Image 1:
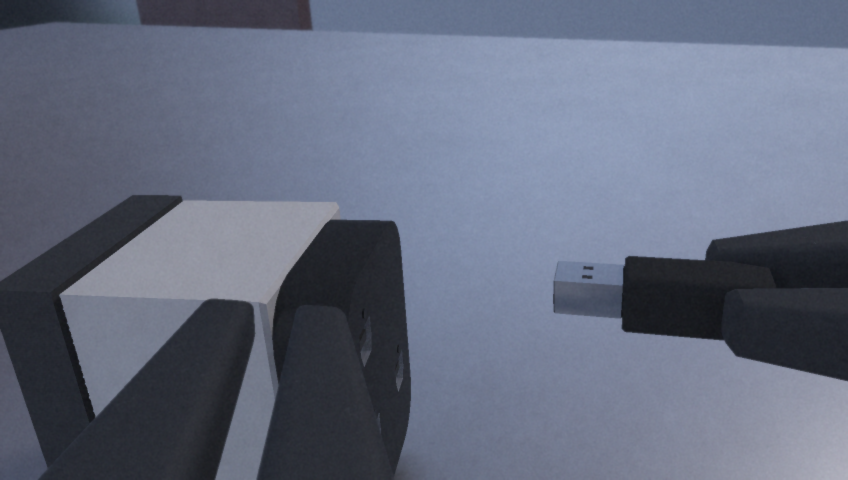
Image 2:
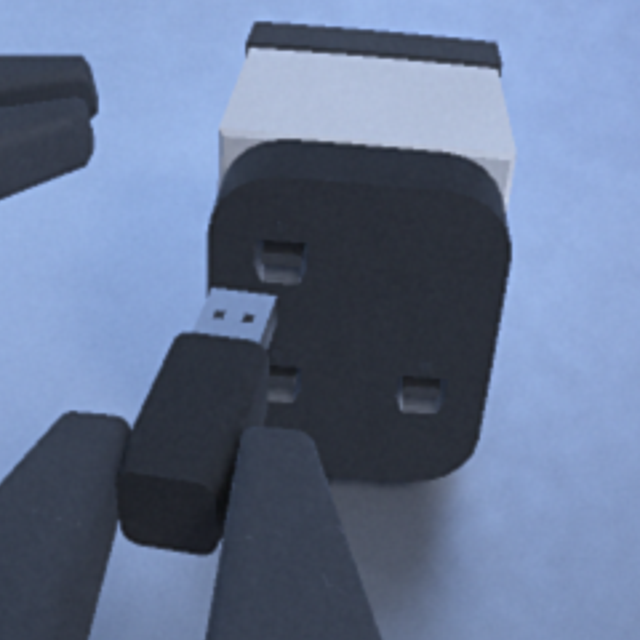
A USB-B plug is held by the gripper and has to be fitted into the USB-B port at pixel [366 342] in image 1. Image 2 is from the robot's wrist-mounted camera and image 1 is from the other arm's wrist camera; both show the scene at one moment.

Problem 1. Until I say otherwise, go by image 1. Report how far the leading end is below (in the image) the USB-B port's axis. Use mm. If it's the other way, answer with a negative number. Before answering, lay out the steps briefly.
Leading end at (555, 288), USB-B port at (366, 342)
Gap along the axis ≈ 37.3 mm
Pushed straight in, it lands at (357, 282)
Its miss has a component of 60.0 px toward the top of the picture
Scale that way ≈ 5.11 px/mm
Offset = 60.0 / 5.11 = 11.7 mm
Answer: -11.7
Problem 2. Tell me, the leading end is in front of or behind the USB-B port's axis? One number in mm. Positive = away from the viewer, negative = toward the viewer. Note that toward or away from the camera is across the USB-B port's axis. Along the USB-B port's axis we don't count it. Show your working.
Image 1: leading end at (555, 288), USB-B port at (366, 342)
Image 2: leading end at (244, 316), USB-B port at (280, 262)
Let g be the gap along the axis, d the offset away from image 1's camera, and s the offset downward in image 1
s ≈ -11.7 mm
In image 1 it looks 33.8 mm out along the axis: 0.97 g + 0.25 d + 0.01 s = 33.8
In image 2 it looks -3.2 mm across the axis (right is positive): 0.92 d - 0.4 s = -3.2
Solving: g = 37.2 mm, d = -8.6 mm
Answer: -8.6
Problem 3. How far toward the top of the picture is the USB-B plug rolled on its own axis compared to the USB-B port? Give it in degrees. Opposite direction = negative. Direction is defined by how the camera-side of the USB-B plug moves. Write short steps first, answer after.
Across its leading end, its midline runs from (555, 305) to (555, 270)
Matched to the USB-B port, that would run from (554, 305) to (555, 270)
So it's rolled about 0°
Answer: 0
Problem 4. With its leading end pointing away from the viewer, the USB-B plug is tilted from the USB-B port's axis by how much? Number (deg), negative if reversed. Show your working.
If it were straight, the USB-B plug would be seen about 90° from end-on
It's seen about 85° from end-on
Its tail end leans 90 - 85 = 5° toward the viewer, so its leading end points away from the viewer
Answer: 5
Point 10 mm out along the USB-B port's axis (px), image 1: (414, 344)
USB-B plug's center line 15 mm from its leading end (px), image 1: (641, 294)
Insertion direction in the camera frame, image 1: [-0.98, -0.02, 0.18]
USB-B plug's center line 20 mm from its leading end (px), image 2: (204, 416)
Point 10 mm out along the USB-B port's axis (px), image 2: (274, 296)
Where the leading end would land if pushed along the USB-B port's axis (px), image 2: (275, 181)
